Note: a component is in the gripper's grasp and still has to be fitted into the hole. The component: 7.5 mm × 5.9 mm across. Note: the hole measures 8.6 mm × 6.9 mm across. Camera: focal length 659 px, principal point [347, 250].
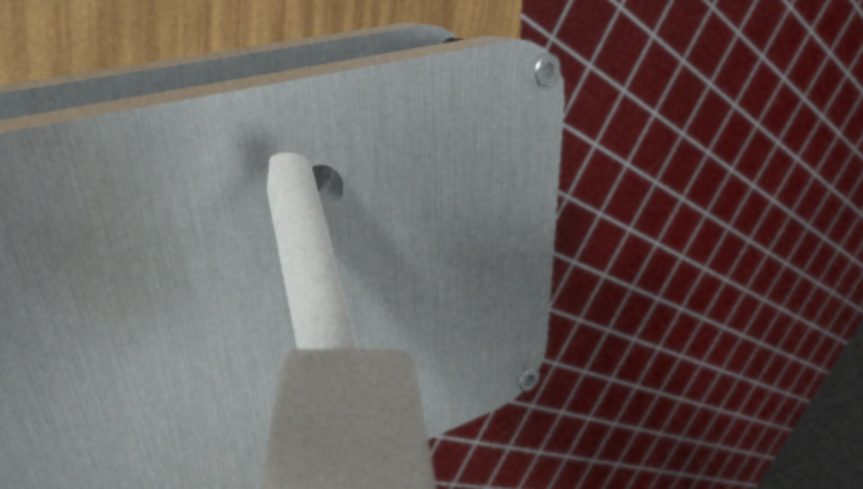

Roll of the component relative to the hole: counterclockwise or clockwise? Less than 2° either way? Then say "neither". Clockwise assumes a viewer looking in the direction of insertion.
Clockwise
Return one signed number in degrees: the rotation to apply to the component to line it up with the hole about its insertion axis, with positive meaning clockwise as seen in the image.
-5
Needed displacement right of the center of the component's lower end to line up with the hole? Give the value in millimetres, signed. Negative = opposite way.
7.7
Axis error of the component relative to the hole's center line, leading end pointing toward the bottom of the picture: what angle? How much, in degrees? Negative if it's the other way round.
-28
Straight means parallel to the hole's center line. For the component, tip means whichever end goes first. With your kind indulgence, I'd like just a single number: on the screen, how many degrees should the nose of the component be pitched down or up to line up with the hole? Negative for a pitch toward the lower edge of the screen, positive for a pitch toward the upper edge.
-28°
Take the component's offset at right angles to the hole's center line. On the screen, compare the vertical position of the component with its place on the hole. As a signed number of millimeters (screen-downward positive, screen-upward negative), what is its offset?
-6.1 mm
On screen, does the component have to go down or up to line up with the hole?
Down
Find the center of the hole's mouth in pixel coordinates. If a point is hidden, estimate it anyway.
[318, 192]
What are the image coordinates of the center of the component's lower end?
[284, 171]
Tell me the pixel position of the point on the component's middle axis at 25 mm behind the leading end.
[318, 330]
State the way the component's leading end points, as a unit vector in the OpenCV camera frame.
[-0.21, -0.78, 0.58]
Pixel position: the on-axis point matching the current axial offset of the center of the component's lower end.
[335, 205]
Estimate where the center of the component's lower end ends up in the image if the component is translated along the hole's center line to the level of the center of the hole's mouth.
[267, 160]
